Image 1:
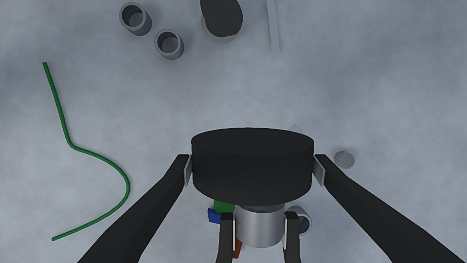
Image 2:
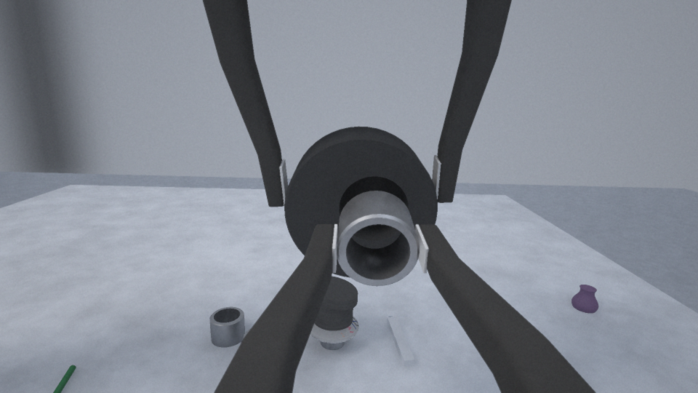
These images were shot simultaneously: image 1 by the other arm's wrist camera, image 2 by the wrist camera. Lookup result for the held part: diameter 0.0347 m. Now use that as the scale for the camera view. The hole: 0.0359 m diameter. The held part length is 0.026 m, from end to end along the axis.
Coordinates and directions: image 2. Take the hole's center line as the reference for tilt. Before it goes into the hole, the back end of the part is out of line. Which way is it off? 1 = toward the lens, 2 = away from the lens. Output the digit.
2
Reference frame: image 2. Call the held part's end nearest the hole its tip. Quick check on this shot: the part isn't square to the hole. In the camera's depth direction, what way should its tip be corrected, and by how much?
Away from the camera, 2°
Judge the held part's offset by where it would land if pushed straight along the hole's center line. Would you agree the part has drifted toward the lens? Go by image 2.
No
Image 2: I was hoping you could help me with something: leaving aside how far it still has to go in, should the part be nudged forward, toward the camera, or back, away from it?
forward
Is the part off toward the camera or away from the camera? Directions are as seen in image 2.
away from the camera
